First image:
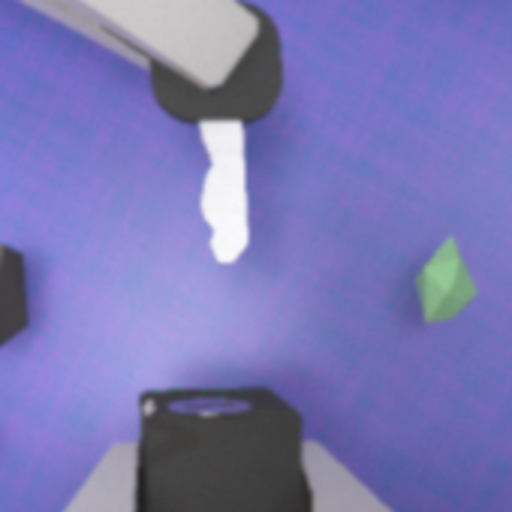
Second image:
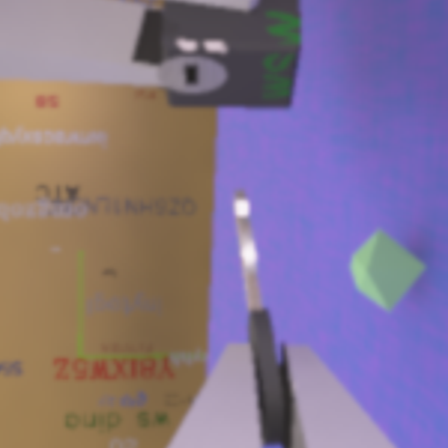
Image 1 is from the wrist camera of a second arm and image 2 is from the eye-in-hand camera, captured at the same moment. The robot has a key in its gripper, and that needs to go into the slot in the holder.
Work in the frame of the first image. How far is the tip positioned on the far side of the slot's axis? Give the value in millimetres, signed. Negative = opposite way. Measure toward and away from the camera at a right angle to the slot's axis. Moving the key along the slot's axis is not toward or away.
9.7

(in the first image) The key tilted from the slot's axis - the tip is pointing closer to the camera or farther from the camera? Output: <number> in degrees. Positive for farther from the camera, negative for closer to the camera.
-8

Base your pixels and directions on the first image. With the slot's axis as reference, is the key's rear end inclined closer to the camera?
no

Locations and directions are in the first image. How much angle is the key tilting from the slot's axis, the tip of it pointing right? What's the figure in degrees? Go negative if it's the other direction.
2

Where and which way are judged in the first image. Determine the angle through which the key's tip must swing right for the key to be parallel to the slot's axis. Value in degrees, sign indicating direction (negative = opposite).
-2
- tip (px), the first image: (224,262)
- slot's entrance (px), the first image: (209,406)
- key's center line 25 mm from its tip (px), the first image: (218,117)
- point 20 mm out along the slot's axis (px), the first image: (209,278)
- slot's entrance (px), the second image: (191,74)
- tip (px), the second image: (239,191)
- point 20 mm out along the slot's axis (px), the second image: (188,169)
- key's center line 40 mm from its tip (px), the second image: (268,406)
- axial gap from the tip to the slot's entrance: 22.5 mm
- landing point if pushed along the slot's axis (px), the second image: (239,85)
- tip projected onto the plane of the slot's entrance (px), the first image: (225,396)
